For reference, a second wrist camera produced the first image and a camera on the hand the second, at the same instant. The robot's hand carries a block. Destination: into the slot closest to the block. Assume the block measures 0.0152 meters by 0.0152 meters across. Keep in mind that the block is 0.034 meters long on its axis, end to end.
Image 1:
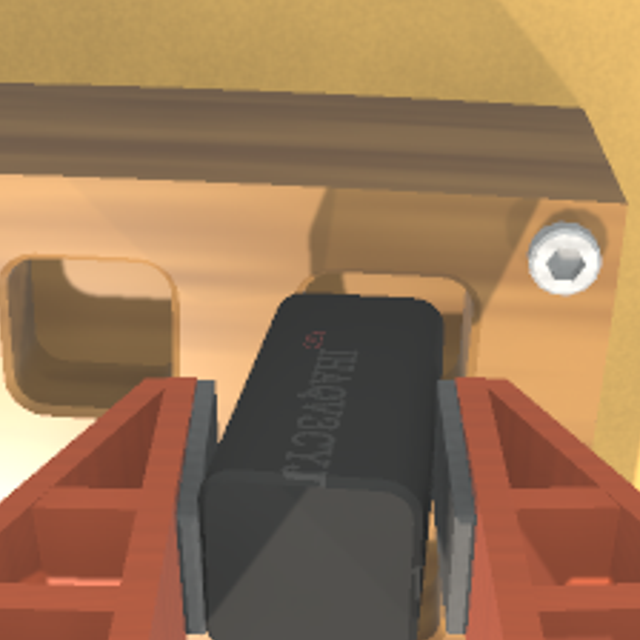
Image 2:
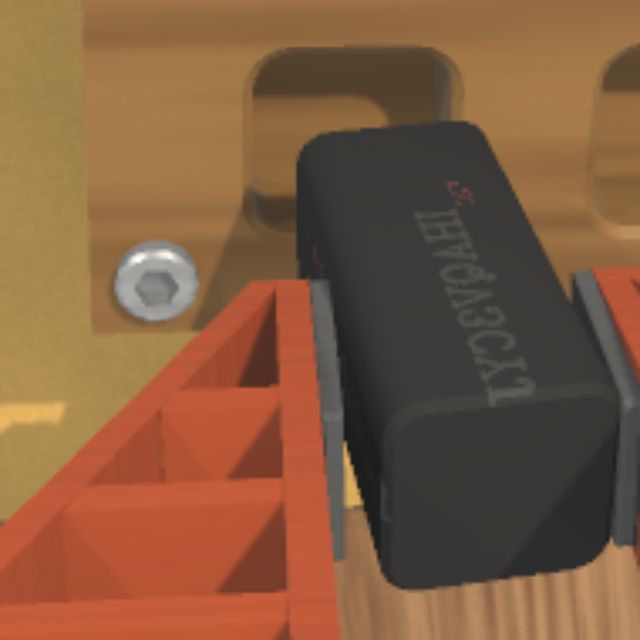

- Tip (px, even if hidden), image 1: [358, 370]
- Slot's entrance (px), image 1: [384, 355]
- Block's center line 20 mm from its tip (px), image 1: [332, 475]
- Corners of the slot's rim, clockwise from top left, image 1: [301, 274], [476, 283], [461, 431], [297, 423]
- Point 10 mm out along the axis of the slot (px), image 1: [384, 408]
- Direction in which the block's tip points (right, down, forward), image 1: [0.12, -0.36, 0.93]
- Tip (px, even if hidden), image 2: [390, 206]
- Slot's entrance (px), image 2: [352, 148]
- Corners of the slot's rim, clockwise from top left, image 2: [253, 56], [456, 54], [446, 234], [251, 238]
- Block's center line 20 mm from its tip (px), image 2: [449, 357]
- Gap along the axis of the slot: 6.7 mm
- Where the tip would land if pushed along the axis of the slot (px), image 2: [380, 169]
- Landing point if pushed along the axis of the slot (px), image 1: [360, 336]
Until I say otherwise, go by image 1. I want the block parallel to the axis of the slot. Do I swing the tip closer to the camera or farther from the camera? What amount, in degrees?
5° closer
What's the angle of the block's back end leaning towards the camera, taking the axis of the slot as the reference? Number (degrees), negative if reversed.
5
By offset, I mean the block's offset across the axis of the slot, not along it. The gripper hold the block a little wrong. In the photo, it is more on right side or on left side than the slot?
Left side
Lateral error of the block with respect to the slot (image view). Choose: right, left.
Left
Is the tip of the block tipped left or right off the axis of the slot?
Right
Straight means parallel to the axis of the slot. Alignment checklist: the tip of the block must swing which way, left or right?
left
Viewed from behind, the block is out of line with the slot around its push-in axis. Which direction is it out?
Counterclockwise
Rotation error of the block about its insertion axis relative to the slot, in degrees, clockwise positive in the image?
-2
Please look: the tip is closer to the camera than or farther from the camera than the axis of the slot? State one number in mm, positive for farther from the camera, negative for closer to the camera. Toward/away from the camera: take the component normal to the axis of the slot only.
-2.0
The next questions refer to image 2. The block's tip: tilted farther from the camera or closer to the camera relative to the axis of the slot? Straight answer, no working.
Closer
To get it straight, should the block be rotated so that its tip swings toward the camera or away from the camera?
Away from the camera
